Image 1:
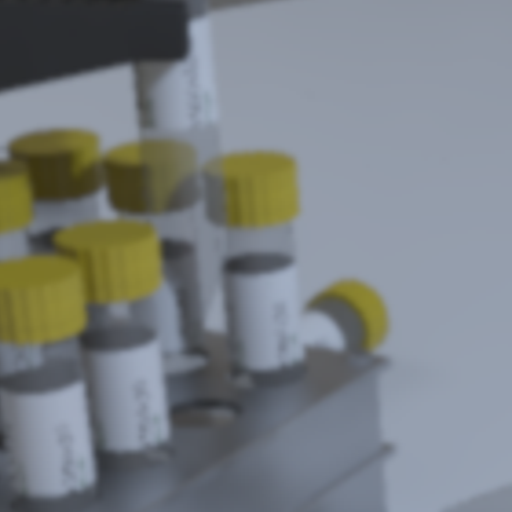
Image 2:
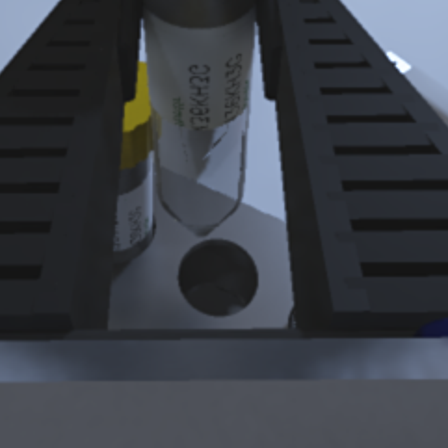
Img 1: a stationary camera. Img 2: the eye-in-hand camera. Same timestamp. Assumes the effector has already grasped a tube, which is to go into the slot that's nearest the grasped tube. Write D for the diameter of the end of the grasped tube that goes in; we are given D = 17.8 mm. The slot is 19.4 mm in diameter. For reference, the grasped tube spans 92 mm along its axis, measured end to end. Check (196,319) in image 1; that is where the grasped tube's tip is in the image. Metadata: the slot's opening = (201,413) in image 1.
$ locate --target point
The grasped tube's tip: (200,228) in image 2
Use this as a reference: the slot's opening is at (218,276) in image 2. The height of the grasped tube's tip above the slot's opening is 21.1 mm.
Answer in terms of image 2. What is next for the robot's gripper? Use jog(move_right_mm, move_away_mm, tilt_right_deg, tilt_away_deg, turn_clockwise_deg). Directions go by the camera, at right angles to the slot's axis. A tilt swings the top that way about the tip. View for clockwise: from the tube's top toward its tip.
jog(5.0, 0.4, 3, 0, 0)
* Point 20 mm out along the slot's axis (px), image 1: (193,331)
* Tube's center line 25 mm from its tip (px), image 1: (186,212)
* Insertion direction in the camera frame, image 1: [0.04, 0.88, 0.48]
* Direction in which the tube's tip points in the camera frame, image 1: [0.04, 0.90, 0.44]
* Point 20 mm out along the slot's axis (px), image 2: (223,231)
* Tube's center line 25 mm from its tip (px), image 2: (200,159)
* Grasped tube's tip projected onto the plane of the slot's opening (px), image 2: (197,275)
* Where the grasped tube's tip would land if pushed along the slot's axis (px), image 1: (204,405)
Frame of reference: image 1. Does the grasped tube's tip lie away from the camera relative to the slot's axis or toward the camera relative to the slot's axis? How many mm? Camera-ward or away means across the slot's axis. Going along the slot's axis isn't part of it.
Away, 4.9 mm
